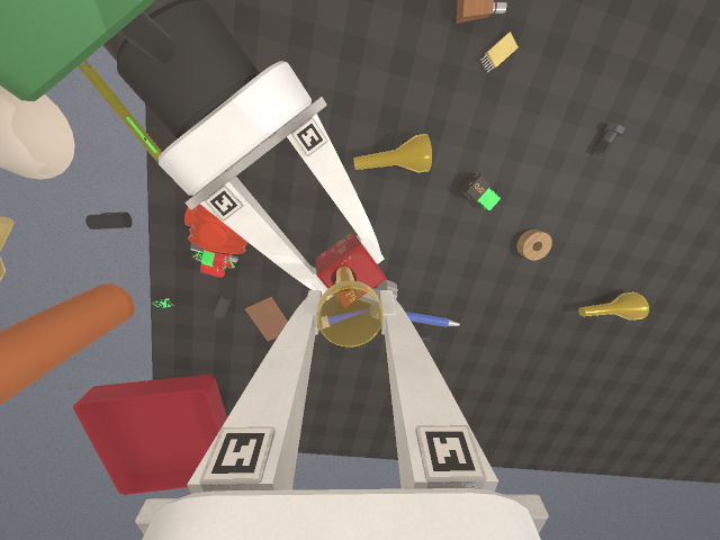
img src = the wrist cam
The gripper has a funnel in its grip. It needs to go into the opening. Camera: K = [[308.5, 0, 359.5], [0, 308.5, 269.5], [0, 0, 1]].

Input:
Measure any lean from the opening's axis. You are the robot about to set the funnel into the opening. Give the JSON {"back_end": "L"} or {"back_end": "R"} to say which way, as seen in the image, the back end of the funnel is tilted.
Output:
{"back_end": "L"}
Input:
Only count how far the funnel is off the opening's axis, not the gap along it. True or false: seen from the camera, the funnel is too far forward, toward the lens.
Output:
True
